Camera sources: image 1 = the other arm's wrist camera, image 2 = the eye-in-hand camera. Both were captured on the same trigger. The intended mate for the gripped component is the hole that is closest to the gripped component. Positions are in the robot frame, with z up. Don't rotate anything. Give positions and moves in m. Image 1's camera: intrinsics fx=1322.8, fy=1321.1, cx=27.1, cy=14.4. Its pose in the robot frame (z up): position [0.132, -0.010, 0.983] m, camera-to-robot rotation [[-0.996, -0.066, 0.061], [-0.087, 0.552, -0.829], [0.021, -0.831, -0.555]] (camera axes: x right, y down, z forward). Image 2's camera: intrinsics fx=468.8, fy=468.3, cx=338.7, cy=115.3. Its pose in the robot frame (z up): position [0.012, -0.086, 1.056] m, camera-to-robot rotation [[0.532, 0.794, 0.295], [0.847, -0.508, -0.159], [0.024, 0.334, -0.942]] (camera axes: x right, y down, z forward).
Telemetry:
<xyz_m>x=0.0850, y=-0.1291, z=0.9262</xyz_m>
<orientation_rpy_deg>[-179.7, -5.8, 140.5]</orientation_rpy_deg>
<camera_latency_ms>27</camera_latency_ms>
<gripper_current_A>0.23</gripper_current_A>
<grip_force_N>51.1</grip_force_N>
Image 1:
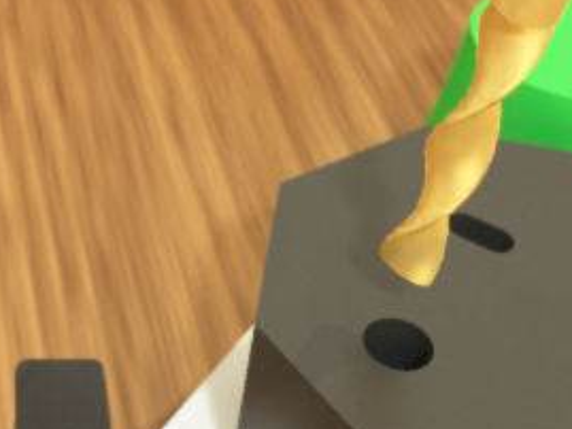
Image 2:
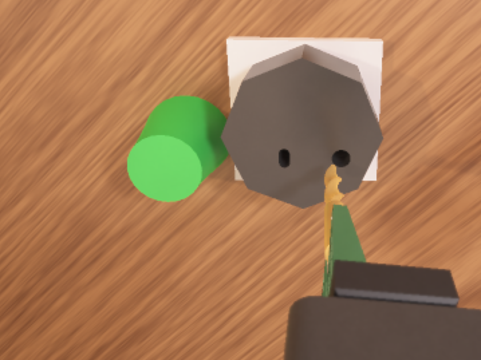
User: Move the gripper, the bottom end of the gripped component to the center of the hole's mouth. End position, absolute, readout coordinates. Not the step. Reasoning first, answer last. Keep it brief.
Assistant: Now at x=0.0850, y=-0.1291, z=0.9262
Move by x=0.0000, y=0.0049, z=-0.0088
x: 0.0850 + 0.0000 = 0.0850
y: -0.1291 + 0.0049 = -0.1242
z: 0.9262 - 0.0088 = 0.9174
Answer: x=0.0850, y=-0.1242, z=0.9174
